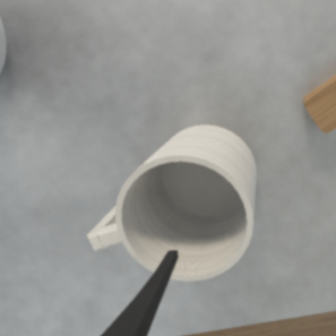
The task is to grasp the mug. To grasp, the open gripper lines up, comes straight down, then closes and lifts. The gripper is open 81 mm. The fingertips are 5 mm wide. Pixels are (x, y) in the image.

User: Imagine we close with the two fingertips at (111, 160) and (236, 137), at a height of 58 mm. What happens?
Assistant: It slips out as the fingers close.
